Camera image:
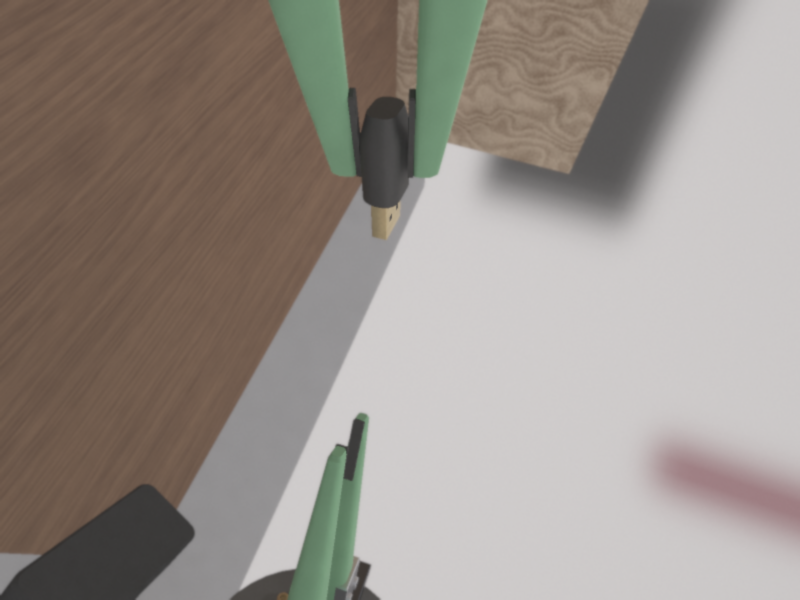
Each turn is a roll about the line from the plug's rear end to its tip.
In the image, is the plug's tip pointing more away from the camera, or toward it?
Away
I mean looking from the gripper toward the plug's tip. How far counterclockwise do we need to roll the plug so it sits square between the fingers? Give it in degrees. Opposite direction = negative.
17
